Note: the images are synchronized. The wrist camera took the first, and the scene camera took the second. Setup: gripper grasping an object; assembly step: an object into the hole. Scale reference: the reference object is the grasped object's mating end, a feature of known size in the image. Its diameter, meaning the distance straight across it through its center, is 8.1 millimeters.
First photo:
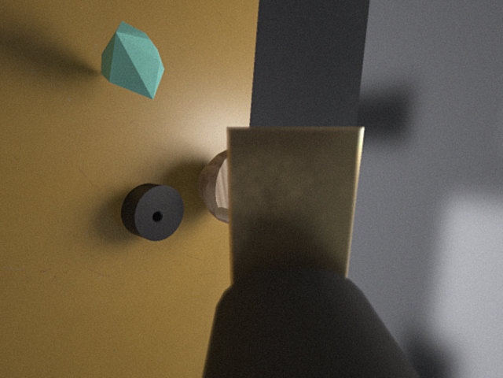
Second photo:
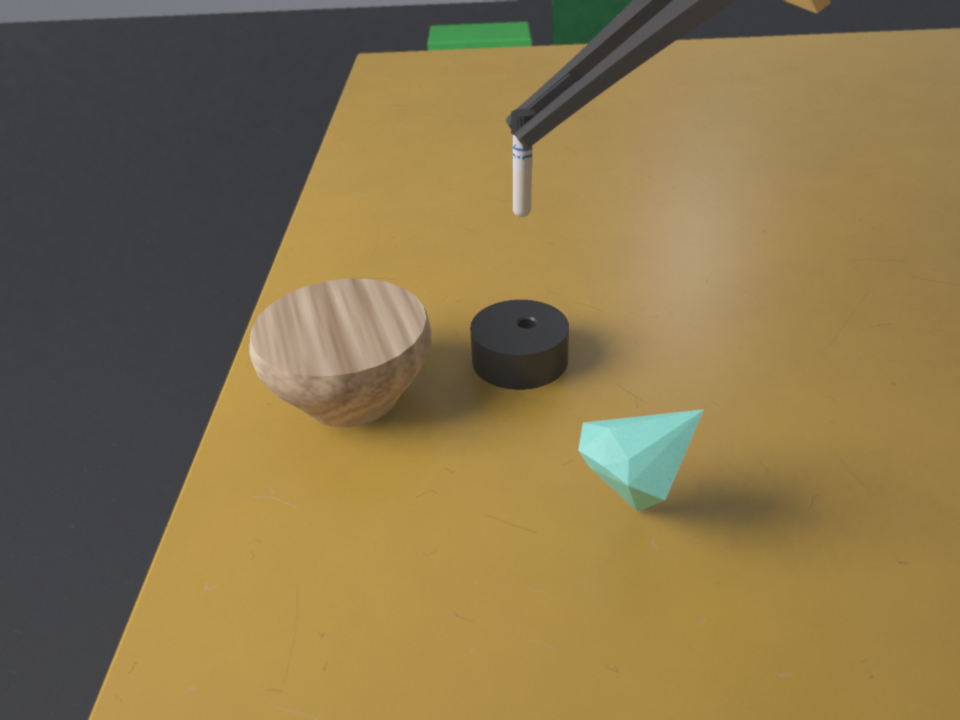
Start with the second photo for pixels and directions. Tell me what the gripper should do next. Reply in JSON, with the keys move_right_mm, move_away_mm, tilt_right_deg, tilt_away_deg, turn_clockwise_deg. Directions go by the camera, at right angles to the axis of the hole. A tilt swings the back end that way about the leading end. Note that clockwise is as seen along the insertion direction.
{"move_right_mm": 1.8, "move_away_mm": 15.5, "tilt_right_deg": -1, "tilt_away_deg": -2, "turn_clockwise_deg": 0}
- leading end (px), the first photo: (216, 211)
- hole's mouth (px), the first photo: (157, 216)
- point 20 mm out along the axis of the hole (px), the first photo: (172, 221)
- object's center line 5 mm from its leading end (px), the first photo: (222, 212)
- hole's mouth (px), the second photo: (526, 322)
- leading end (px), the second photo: (522, 216)
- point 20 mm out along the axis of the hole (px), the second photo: (526, 288)
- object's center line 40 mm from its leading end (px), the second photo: (523, 127)
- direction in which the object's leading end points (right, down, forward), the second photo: [0.02, 0.83, 0.56]
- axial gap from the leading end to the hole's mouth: 66.8 mm
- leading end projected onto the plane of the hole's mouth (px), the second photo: (523, 340)
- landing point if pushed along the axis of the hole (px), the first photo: (160, 199)
